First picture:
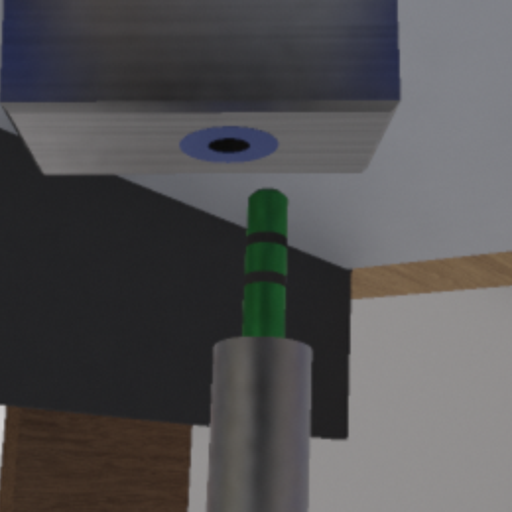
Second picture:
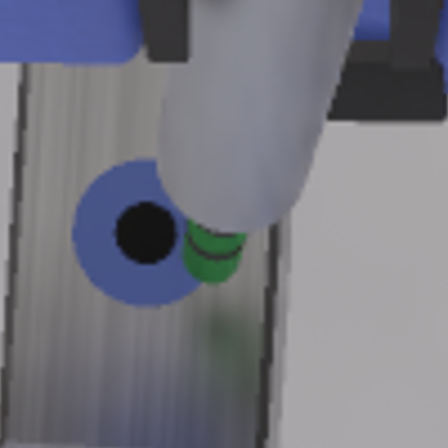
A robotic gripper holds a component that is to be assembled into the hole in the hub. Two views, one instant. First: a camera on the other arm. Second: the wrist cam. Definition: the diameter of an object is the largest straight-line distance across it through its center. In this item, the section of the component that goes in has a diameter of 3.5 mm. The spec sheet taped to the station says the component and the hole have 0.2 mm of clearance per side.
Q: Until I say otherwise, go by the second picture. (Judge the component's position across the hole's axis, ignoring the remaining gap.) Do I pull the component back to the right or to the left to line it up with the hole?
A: left
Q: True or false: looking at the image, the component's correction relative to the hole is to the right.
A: False
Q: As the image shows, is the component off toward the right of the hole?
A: Yes
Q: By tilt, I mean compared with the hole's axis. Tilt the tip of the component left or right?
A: Right
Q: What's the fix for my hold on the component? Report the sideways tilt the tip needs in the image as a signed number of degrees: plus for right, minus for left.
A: 7°
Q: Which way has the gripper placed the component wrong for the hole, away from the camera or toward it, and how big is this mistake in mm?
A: Toward the camera, 4.1 mm.
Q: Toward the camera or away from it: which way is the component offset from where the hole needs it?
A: Toward
